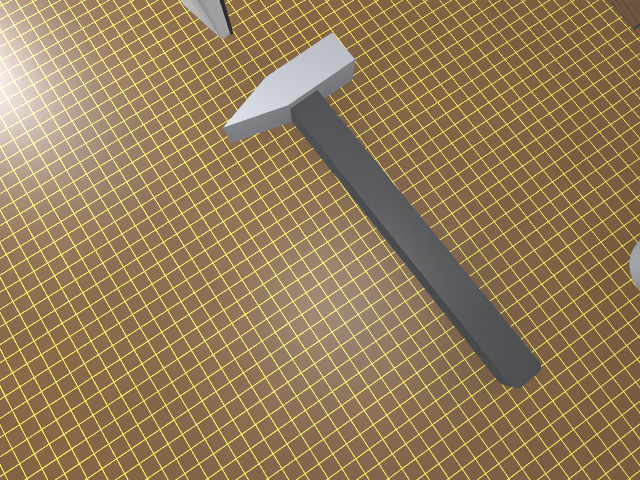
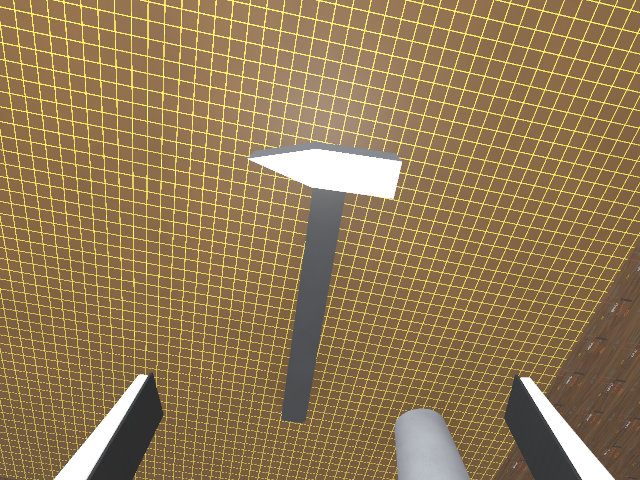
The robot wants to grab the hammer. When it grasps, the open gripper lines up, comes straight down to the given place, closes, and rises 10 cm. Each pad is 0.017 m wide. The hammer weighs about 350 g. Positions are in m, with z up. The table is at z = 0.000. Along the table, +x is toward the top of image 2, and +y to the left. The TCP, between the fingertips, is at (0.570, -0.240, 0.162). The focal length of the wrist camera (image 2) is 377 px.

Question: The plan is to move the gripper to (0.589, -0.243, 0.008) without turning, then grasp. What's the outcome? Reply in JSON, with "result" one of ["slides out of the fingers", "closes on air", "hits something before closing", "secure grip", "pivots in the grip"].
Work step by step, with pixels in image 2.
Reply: Open fingertips: (255, 186) and (416, 185)
Their height above the table: 0.008 m
Way in: clear.
The fingers overlap it by 0.015 m from their tips.
Width at the pads: 0.062 m
Once gripped, the pads press on it about 10° from head-on.
Weight: about 350 g
Center of mass: (333, 190), 0.009 m horizontally from the middle of where it's gripped
The pads can hold that.
Answer: {"result": "secure grip"}

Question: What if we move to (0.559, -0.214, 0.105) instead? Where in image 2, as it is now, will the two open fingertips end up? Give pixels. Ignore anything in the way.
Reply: (158, 309) and (389, 310)

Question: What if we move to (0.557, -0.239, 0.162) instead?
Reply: (160, 424) and (494, 427)

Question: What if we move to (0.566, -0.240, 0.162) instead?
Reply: (160, 403) and (506, 406)

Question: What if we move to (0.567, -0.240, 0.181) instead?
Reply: (130, 459) and (539, 465)
